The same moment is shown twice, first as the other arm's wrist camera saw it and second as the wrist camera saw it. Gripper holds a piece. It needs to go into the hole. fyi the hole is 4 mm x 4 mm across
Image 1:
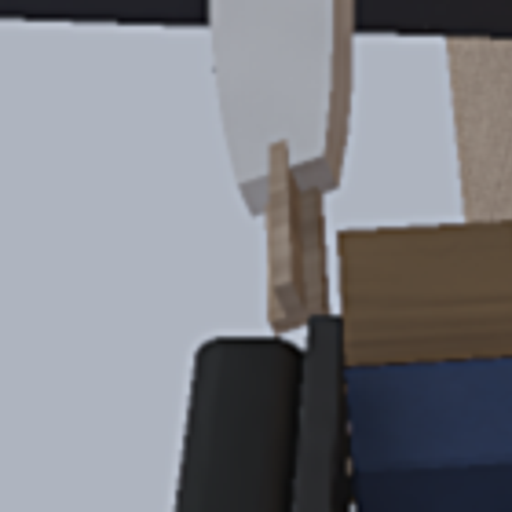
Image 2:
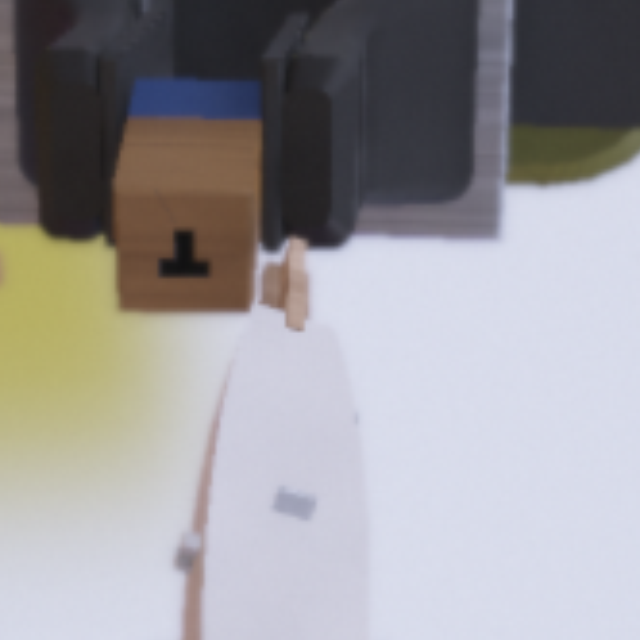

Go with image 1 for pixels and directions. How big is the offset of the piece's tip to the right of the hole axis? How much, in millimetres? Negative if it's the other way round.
-8.6

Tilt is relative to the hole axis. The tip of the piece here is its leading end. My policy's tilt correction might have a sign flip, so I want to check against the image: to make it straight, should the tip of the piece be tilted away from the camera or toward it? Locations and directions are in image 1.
The tip should be tilted toward the camera.

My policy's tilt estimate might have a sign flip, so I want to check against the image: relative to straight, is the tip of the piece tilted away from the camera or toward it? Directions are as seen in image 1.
The tip is tilted away from the camera.

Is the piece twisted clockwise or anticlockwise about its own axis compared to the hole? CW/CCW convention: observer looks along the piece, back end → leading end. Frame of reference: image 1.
clockwise
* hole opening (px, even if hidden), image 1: (428, 297)
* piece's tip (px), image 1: (292, 306)
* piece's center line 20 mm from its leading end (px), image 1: (286, 139)
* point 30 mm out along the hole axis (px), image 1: (398, 79)
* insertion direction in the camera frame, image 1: [0.09, 0.46, -0.89]
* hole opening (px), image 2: (184, 254)
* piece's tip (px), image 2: (291, 259)
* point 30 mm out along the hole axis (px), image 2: (158, 444)
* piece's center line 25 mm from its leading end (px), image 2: (285, 399)
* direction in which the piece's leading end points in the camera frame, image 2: [0.02, -0.45, 0.89]
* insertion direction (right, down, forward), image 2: [0.02, -0.50, 0.87]
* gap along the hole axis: 0.2 mm
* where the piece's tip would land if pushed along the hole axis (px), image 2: (291, 257)
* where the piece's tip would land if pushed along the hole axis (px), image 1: (292, 308)
